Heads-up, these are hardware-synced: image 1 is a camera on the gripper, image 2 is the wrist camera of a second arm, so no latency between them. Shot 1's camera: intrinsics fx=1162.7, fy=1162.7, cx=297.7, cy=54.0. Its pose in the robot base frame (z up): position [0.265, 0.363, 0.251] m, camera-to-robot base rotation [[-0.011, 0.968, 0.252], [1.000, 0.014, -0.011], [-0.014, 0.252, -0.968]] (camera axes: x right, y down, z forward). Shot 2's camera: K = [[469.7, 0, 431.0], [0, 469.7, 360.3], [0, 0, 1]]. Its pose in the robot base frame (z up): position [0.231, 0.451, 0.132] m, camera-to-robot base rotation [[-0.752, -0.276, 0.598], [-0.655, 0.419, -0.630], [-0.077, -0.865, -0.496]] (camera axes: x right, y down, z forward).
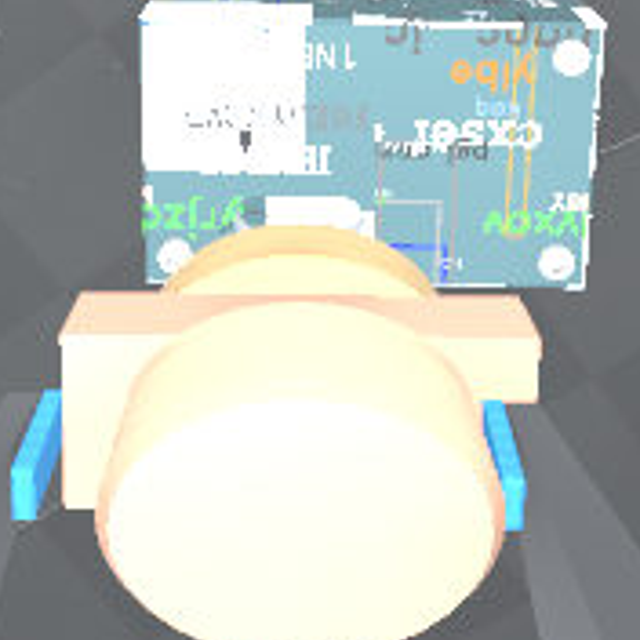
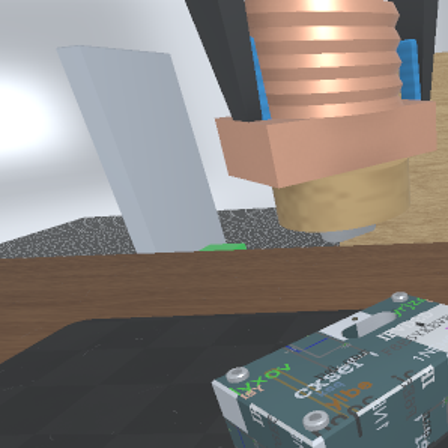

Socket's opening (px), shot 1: (299, 221)
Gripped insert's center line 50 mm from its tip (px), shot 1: (300, 502)
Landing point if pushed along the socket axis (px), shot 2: (364, 323)
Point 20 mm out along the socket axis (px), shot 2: (360, 266)
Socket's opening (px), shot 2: (369, 324)
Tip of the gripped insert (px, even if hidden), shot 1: (298, 315)
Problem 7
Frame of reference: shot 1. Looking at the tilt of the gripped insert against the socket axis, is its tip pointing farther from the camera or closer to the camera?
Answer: Farther
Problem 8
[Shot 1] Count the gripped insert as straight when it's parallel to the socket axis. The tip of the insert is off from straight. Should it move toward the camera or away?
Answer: toward
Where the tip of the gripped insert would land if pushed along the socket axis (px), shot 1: (300, 233)
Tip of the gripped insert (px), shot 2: (350, 233)
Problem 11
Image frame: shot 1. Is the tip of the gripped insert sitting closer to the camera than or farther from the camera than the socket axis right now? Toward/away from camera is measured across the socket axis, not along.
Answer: Farther
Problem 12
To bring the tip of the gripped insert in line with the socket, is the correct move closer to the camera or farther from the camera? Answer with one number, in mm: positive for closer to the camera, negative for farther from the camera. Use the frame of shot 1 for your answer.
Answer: 2.1
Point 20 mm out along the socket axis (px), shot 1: (297, 272)
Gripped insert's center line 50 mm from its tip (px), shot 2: (325, 30)
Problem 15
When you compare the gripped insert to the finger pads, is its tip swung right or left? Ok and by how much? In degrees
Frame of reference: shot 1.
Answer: Left, 1.0 degrees
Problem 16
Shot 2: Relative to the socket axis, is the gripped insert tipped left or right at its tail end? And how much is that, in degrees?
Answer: Right, 2.4 degrees
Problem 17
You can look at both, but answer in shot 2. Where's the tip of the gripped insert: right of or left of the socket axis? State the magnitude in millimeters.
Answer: Left, 1.5 mm
